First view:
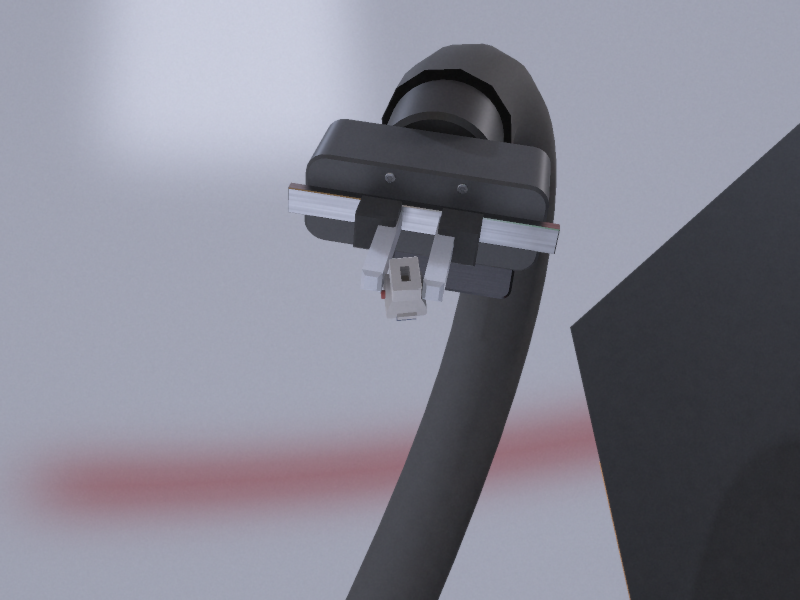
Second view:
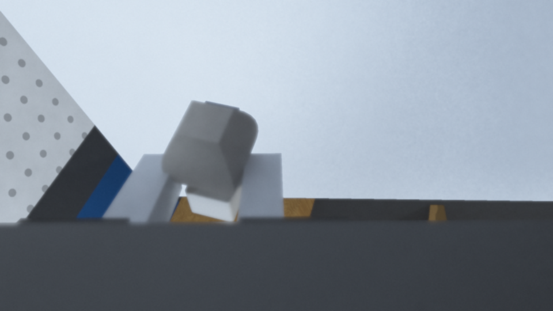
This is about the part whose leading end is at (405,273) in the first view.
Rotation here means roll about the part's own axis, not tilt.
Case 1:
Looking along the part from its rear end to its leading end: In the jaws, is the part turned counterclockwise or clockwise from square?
clockwise
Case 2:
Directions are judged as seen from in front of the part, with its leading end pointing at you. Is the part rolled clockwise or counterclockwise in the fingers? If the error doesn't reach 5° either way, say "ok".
counterclockwise
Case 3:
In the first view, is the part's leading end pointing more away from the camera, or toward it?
toward
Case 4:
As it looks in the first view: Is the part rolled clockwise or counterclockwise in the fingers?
counterclockwise
